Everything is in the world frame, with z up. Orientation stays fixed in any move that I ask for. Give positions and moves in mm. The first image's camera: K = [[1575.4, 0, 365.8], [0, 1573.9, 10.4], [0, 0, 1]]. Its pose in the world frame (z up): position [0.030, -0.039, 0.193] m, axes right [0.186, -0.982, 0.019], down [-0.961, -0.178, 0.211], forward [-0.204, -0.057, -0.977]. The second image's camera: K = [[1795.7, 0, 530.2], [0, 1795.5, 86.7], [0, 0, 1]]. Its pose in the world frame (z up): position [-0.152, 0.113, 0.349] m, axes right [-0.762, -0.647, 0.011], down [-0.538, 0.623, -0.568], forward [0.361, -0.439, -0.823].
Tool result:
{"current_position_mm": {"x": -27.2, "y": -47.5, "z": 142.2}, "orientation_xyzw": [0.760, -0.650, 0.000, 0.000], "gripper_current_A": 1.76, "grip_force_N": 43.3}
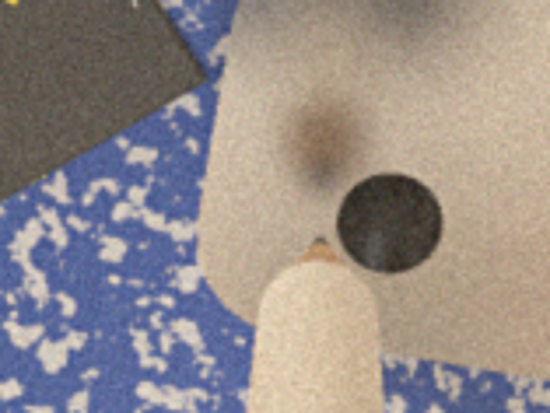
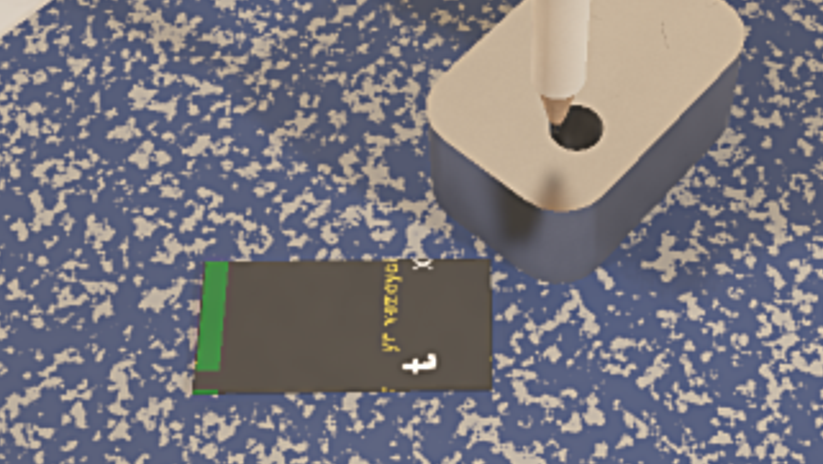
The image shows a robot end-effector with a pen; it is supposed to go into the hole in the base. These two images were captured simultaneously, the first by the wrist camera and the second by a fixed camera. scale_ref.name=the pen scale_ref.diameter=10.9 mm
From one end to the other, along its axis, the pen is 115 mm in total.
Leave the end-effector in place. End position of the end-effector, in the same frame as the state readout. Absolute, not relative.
{"x": -27.2, "y": -47.5, "z": 142.2}

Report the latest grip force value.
43.3 N

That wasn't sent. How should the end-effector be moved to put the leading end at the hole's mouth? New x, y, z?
{"x": -26.8, "y": -55.0, "z": 134.3}
